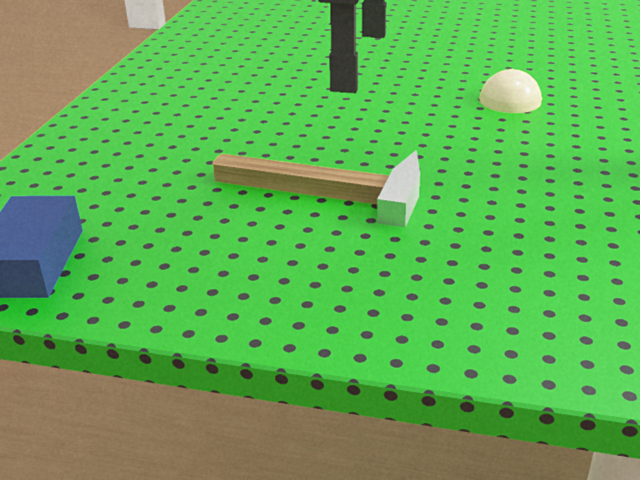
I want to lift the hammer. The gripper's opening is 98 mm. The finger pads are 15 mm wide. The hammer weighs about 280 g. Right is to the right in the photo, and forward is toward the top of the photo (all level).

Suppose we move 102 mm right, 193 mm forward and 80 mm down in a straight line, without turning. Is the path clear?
Yes
